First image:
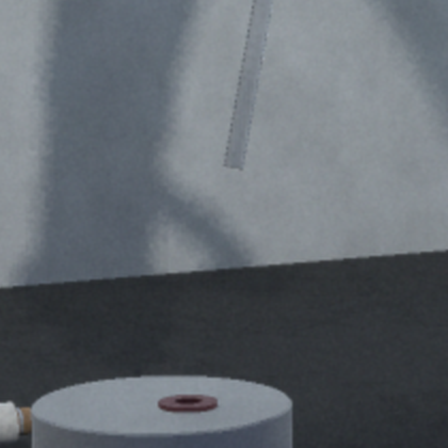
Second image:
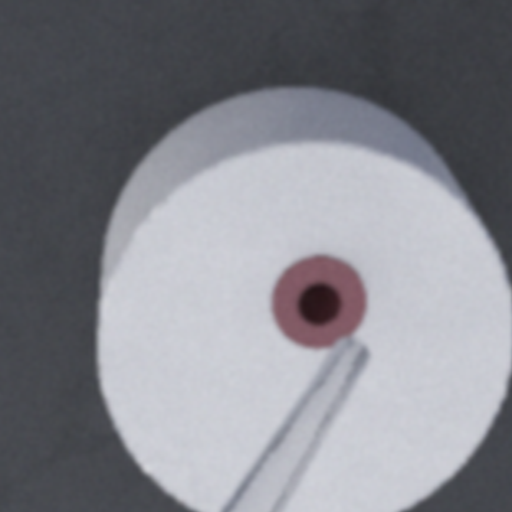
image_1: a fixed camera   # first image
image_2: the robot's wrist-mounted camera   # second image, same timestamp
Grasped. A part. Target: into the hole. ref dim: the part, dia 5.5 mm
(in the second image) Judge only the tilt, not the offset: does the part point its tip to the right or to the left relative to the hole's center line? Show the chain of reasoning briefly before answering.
Tip at (350, 356)
50 mm back along its center line: (285, 459)
If it were straight, that would be at (395, 505)
The difference has a component of 92.6 px to the left
At about 9.02 px/mm, that's 92.6 / 9.02 = 10.3 mm
Its rear end leans asin(10.3 / 50) = 12° that way, so its tip points to the right
Answer: right
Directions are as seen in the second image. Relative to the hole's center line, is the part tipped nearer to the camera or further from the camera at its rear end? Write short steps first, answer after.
Tip at (350, 356)
50 mm back along its center line: (285, 459)
If it were straight, that would be at (395, 505)
The difference has a component of 69.4 px nearer to the camera
At about 8.13 px/mm, that's 69.4 / 8.13 = 8.5 mm
Its rear end leans asin(8.5 / 50) = 10° that way, so its tip points further from the camera
Answer: nearer
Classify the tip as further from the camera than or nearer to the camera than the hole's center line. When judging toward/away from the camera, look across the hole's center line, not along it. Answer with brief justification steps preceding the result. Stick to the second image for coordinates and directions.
The second image: tip at (350, 356), hole at (319, 304)
The first image: tip at (233, 167), hole at (188, 400)
Let g be the gap along the axis, d the offset away from the second image's camera, and s the offset to the right in the second image
s ≈ 2.2 mm
In the second image it looks 8.0 mm out along the axis: 0.32 g + 0.95 d - 0.01 s = 8.0
In the first image it looks 62.9 mm out along the axis: 0.98 g + 0.03 d - 0.22 s = 62.9
Solving: g = 65.1 mm, d = -13.5 mm
Answer: nearer
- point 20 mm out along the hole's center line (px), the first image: (187, 330)
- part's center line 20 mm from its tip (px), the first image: (246, 95)
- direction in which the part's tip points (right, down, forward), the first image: [-0.18, 0.98, -0.07]
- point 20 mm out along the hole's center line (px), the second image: (330, 342)
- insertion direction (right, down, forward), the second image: [0.00, -0.46, 0.89]
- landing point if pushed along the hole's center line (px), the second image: (310, 227)
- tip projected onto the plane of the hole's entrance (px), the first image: (235, 403)
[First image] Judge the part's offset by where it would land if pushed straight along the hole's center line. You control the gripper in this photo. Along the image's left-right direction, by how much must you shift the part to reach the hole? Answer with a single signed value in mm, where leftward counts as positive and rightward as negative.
+13.2 mm
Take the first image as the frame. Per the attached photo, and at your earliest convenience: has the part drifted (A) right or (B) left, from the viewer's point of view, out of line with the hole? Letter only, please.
A
